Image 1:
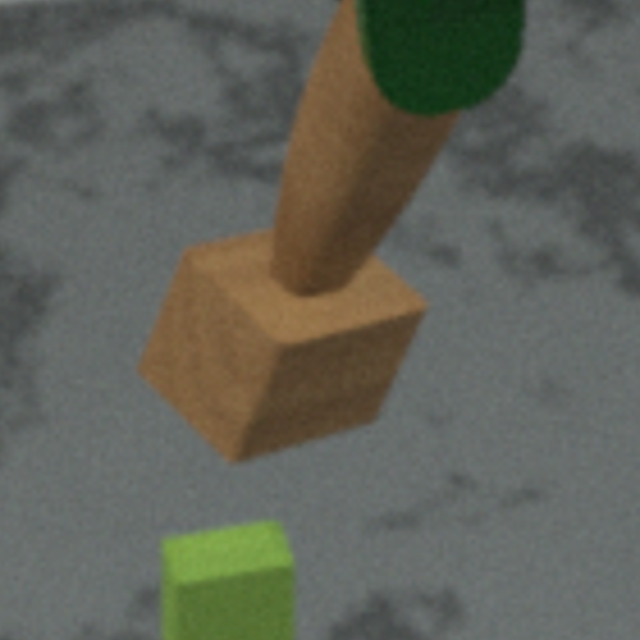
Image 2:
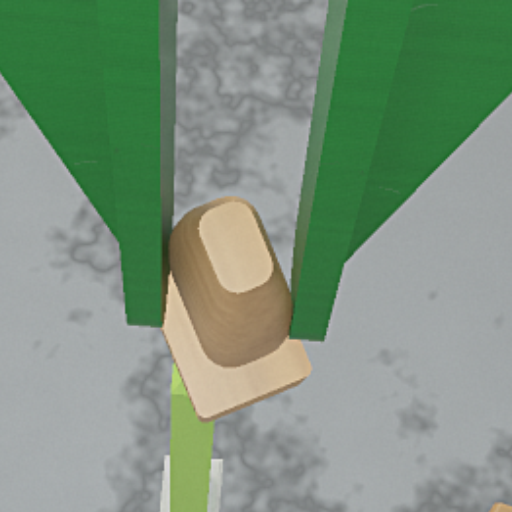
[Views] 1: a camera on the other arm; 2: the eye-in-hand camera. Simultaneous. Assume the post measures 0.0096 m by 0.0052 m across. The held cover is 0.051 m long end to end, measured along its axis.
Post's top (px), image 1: [228, 539]
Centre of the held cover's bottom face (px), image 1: [257, 397]
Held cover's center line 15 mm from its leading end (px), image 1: [323, 241]
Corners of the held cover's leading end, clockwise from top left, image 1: [131, 370], [281, 331], [379, 423], [231, 468]
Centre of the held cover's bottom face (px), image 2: [223, 332]
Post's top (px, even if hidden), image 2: [197, 352]
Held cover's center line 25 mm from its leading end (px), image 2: [228, 299]
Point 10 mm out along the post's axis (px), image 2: [198, 312]
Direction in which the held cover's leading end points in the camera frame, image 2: [-0.04, 0.00, 1.00]
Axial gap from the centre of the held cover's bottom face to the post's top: 12 mm
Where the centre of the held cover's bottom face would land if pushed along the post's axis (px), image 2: [219, 378]
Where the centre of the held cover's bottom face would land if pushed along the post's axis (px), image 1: [256, 510]

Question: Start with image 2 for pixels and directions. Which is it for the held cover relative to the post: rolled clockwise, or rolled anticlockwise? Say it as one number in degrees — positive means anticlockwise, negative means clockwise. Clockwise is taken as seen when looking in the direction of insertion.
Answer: 27.3

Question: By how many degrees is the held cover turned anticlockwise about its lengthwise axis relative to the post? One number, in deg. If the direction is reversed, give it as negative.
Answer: 27.3

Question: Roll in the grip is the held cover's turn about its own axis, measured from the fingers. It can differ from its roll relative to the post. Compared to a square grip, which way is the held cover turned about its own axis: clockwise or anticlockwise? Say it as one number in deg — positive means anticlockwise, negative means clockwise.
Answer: 27.2

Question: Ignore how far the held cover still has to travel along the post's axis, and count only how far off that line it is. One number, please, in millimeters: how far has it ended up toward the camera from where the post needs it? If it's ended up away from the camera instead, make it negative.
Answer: +3 mm

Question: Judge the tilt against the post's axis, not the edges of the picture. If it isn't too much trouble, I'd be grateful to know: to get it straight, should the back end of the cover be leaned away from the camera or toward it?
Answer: Away

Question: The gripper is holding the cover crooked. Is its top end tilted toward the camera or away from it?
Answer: toward
